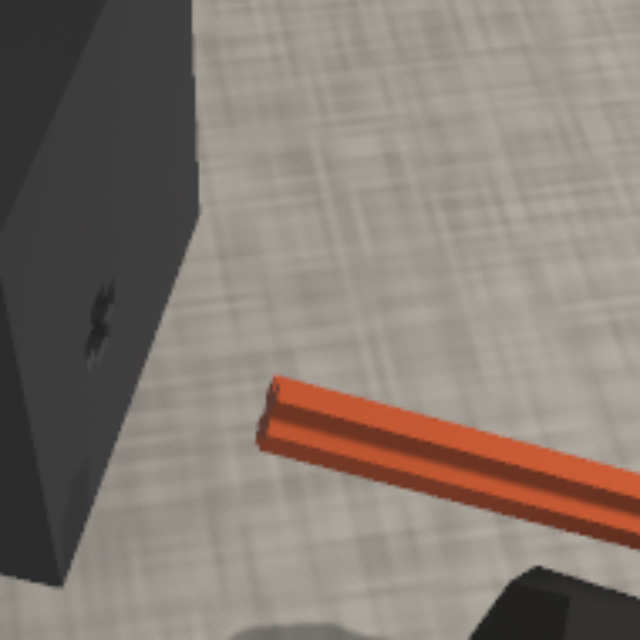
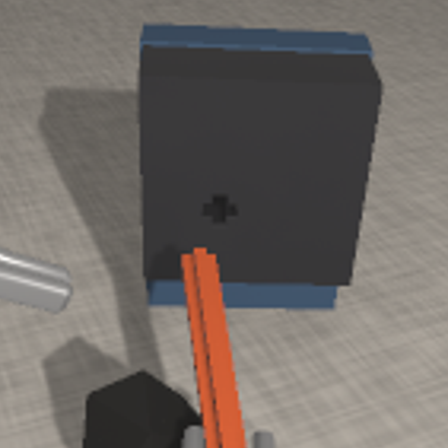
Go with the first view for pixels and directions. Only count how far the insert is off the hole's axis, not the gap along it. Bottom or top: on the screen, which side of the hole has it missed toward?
bottom
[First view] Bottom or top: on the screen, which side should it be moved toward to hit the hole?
top
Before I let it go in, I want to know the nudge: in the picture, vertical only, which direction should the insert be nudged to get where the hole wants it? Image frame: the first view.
Up
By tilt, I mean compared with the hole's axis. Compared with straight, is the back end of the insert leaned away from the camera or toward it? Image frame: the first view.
Away from the camera
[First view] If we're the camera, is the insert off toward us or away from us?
toward us
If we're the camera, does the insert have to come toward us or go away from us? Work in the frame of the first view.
away from us
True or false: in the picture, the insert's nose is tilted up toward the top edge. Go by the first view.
True
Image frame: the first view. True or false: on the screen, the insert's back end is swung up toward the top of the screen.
False
